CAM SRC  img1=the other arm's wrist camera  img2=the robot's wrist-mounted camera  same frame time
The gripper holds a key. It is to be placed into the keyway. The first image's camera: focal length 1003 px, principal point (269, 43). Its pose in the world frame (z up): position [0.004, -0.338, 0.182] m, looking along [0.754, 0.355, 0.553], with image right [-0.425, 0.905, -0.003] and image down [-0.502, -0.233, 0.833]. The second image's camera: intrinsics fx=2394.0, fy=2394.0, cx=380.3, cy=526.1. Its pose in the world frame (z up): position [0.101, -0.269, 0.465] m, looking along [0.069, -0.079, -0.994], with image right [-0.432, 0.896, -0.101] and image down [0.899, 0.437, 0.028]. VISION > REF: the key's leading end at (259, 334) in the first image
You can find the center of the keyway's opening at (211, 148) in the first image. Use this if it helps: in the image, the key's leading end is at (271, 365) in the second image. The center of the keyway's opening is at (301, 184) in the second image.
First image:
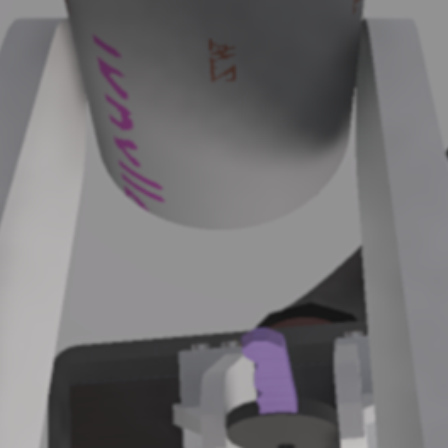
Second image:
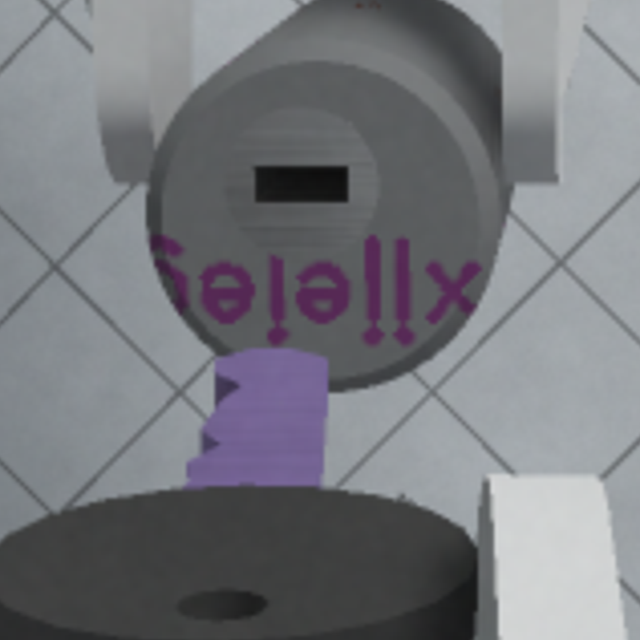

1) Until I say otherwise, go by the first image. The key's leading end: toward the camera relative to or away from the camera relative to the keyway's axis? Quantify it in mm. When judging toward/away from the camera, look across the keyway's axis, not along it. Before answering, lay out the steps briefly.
The first image: tip at (259, 334), keyway at (211, 148)
The second image: tip at (271, 365), keyway at (301, 184)
Let g be the gap along the axis, d the offset away from the first image's camera, and s the offset to the right in the first image
s ≈ 5.5 mm
In the first image it looks 31.4 mm out along the axis: 0.57 g - 0.82 d + 0.03 s = 31.4
In the second image it looks 10.2 mm out along the axis: 0.21 g + 0.8 d - 0.56 s = 10.2
Solving: g = 57.1 mm, d = 1.6 mm
Answer: 1.6 mm away
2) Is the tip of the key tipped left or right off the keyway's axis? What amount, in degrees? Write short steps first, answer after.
Tip at (259, 334)
50 mm back along its center line: (285, 438)
If it were straight, that would be at (261, 438)
The difference has a component of 24.3 px right
At about 4.89 px/mm, that's 24.3 / 4.89 = 5.0 mm
Its rear end leans asin(5.0 / 50) = 6° that way, so its tip points left
Answer: 6° left
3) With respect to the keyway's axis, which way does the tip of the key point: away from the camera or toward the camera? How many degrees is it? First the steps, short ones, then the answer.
Tip at (259, 334)
50 mm back along its center line: (285, 438)
If it were straight, that would be at (261, 438)
The difference has a component of 2.1 px toward the camera
At about 4.96 px/mm, that's 2.1 / 4.96 = 0.4 mm
Its rear end leans asin(0.4 / 50) = 0° that way
Answer: 0°
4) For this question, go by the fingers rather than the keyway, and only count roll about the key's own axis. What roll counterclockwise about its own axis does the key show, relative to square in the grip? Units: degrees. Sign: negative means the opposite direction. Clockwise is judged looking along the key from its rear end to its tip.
+2
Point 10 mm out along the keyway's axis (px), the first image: (214, 192)
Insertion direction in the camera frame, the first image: [0.00, -0.65, -0.76]
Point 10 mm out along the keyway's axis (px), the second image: (285, 205)
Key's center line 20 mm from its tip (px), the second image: (256, 451)
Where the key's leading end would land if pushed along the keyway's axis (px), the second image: (364, 205)
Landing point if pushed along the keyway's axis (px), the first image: (256, 136)
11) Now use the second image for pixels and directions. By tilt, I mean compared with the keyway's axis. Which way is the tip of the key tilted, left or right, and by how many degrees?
Left, 6 degrees
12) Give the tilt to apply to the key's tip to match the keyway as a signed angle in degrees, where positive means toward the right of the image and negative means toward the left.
+6°
